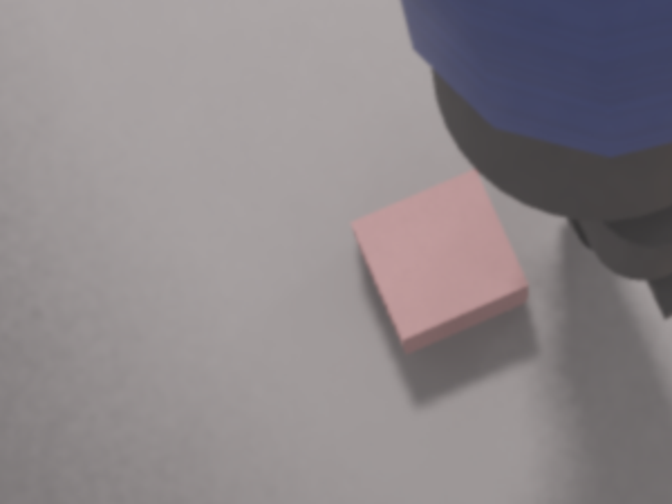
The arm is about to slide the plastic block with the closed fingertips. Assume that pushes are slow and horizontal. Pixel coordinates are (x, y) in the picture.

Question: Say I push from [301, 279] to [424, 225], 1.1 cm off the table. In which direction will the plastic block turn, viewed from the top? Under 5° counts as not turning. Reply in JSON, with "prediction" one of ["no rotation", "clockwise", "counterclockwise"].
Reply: {"prediction": "clockwise"}

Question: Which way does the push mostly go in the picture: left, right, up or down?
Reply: right
